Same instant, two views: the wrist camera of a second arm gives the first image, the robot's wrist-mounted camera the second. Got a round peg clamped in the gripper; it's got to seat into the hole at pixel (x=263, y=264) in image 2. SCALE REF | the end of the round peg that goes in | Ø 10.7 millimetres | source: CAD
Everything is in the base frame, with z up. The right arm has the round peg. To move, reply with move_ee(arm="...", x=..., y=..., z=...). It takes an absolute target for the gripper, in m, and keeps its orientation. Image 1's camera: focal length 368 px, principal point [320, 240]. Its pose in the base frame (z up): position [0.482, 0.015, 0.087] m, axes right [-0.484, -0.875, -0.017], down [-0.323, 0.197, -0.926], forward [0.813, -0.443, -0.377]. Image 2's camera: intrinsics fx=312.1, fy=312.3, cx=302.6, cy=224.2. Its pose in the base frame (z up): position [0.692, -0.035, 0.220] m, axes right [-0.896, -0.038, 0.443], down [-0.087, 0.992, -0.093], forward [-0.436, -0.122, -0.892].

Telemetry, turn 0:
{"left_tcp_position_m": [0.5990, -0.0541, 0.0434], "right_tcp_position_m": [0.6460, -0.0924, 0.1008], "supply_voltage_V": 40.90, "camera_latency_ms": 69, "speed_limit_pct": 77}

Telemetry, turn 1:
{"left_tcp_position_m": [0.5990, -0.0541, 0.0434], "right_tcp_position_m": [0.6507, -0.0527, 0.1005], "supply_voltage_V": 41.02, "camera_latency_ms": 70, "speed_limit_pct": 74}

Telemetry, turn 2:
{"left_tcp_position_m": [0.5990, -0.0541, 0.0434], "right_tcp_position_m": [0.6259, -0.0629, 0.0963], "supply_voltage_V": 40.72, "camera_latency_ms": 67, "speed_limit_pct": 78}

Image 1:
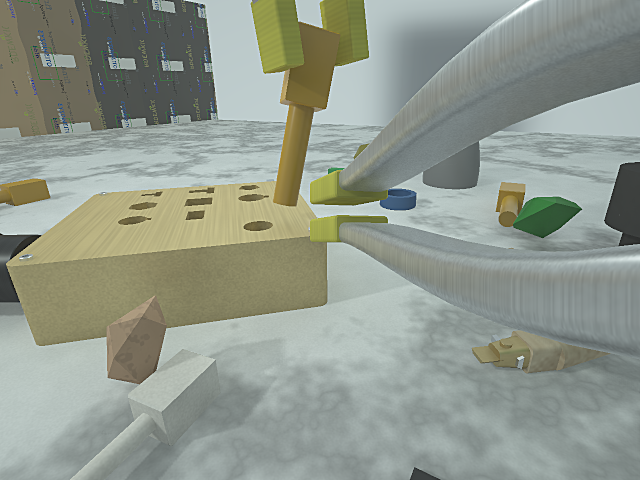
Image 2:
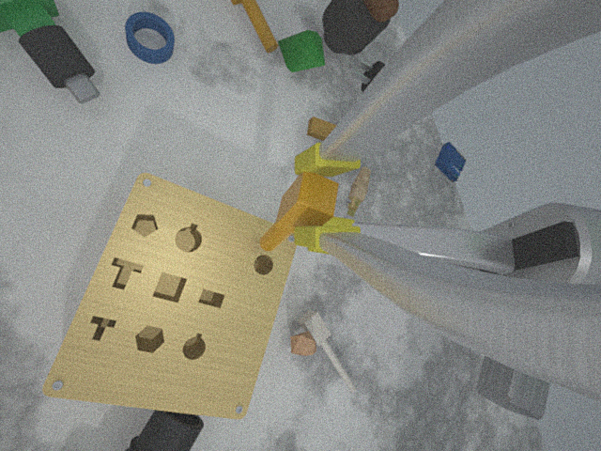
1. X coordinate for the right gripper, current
0.6259 m
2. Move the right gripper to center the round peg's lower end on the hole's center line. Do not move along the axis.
move_ee(arm="right", x=0.6253, y=-0.0497, z=0.0963)
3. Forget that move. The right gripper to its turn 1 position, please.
move_ee(arm="right", x=0.6507, y=-0.0527, z=0.1005)
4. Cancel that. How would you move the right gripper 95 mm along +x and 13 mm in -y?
move_ee(arm="right", x=0.7209, y=-0.0759, z=0.0963)
